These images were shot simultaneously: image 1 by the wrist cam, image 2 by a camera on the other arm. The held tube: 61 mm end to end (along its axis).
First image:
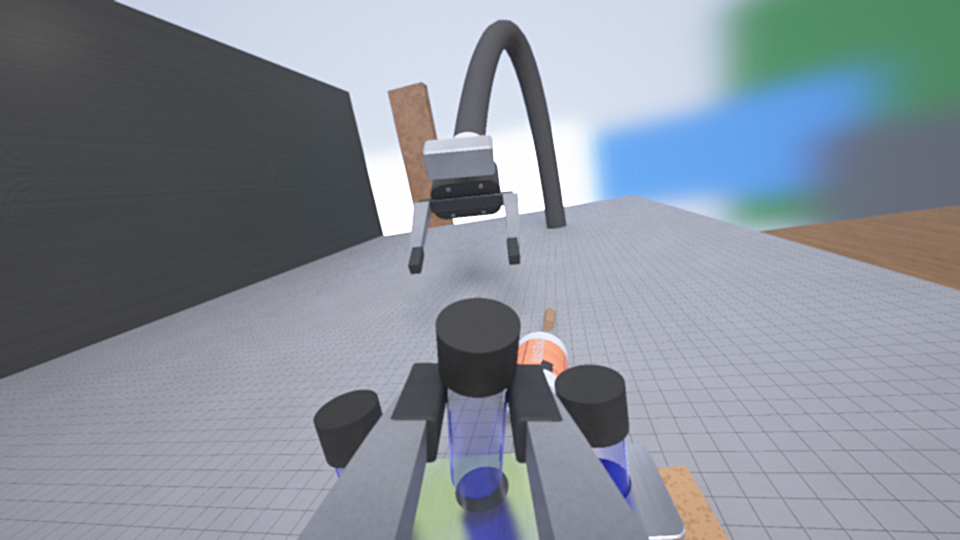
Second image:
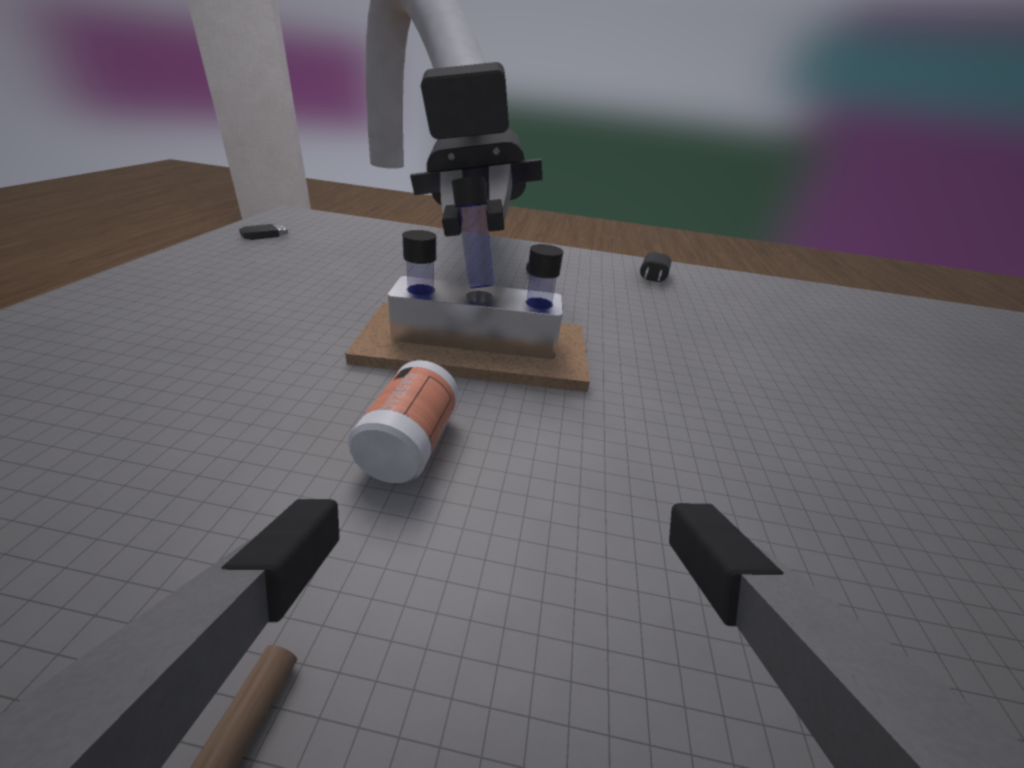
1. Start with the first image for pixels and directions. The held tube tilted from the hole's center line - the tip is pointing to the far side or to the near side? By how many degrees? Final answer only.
Far side, 19°
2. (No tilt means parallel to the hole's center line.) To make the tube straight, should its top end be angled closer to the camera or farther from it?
It should be angled farther from the camera.
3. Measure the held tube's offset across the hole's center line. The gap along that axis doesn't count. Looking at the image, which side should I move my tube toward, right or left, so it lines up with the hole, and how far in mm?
Right, 0.8 mm
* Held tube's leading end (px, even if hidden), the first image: (476, 472)
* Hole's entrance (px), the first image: (481, 487)
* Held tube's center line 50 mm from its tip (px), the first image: (477, 356)
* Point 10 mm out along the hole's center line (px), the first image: (476, 461)
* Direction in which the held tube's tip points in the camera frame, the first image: [-0.02, 0.86, 0.51]
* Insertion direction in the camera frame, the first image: [0.18, 0.96, 0.23]
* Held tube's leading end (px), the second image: (481, 286)
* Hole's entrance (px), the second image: (480, 296)
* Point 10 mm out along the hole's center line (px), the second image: (481, 281)
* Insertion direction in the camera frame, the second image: [-0.09, 0.81, 0.57]
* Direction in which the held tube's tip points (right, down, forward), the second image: [0.11, 0.95, 0.31]
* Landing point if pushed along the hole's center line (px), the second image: (481, 296)
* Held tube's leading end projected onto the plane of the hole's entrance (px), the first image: (479, 489)
